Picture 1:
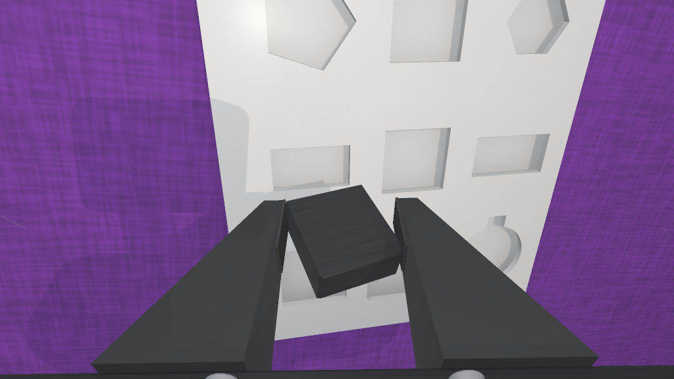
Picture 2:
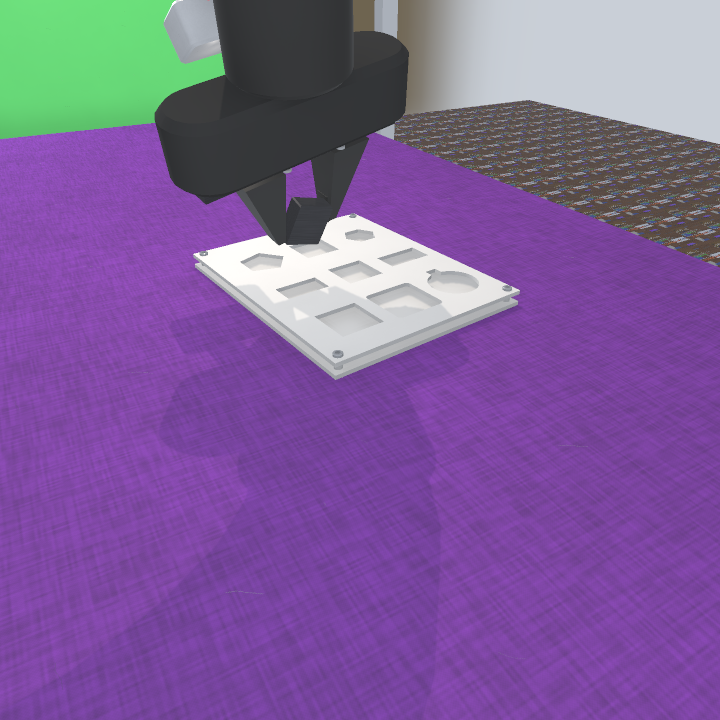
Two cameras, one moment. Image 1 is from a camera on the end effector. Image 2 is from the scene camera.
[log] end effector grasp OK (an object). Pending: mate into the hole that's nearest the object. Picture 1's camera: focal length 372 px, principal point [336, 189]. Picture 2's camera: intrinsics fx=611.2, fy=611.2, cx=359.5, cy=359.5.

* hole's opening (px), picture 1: [311, 168]
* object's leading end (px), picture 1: [323, 203]
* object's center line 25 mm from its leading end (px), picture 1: [359, 271]
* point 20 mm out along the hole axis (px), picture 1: [319, 190]
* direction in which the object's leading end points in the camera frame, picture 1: [-0.39, -0.66, 0.64]
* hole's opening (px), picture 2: [302, 287]
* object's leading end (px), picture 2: [298, 240]
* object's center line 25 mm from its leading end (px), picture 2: [312, 204]
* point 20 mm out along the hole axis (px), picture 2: [300, 257]
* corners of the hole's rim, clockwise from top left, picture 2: [275, 289], [314, 277], [329, 286], [288, 299]
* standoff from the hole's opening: 30.9 mm
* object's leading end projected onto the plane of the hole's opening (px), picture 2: [300, 287]
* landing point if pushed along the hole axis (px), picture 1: [310, 165]

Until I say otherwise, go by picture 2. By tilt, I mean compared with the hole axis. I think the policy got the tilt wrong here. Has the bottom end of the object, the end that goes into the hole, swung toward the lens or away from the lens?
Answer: away

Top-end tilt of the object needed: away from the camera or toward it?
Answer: The top end needs tilting 10.1° away from the camera.

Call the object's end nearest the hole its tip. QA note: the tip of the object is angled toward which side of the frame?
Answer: Left

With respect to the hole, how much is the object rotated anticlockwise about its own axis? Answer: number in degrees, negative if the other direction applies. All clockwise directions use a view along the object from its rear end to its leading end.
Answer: 0.0

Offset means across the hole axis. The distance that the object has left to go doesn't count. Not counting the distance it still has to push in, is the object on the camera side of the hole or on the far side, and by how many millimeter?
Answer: On the far side, 0.7 mm.

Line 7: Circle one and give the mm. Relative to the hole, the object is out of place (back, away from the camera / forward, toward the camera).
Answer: Back, away from the camera, 0.7 mm

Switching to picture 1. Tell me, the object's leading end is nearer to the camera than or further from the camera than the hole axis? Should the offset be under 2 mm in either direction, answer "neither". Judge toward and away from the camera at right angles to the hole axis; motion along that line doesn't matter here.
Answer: neither

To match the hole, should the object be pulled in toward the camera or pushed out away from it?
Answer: Pushed out
